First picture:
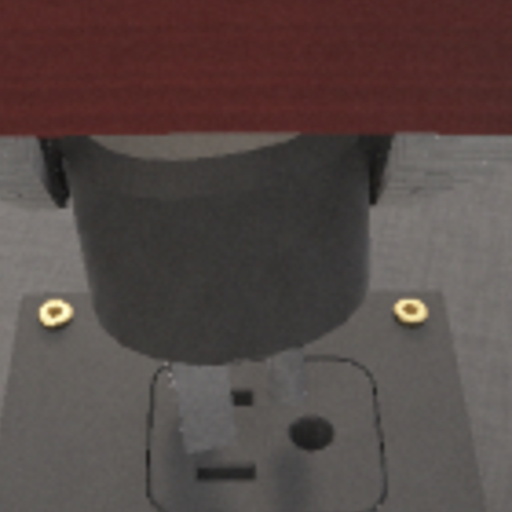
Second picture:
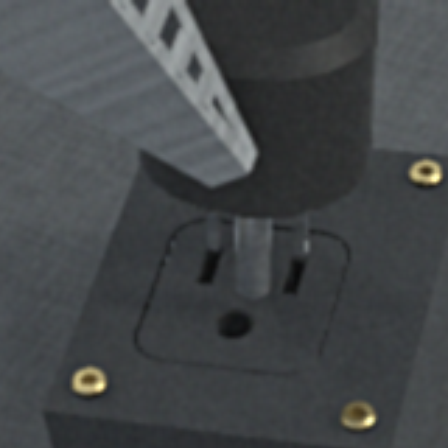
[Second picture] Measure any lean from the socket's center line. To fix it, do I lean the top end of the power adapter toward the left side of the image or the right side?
Left side

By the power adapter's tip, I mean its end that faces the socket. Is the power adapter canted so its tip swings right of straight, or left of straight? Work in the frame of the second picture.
Left

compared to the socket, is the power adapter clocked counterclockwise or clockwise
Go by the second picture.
counterclockwise

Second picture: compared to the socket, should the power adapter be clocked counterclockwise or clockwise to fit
clockwise

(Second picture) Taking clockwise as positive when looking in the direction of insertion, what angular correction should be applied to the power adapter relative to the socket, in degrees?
10°

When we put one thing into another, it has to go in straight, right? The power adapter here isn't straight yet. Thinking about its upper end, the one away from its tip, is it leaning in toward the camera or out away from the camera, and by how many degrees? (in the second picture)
Out away from the camera, 3 degrees.

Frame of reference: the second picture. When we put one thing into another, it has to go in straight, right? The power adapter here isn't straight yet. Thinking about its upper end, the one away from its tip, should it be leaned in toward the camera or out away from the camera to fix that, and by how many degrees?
In toward the camera, 3 degrees.

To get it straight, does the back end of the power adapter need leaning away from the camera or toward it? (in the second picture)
Toward the camera

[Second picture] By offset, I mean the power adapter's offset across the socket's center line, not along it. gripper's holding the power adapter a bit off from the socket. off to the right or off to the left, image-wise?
to the right

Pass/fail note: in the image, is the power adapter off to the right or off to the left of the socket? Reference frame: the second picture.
Off to the right

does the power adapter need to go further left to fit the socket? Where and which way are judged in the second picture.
yes

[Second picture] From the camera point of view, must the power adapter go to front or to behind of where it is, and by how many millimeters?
To front, 2.3 mm

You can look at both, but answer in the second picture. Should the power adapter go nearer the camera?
Yes
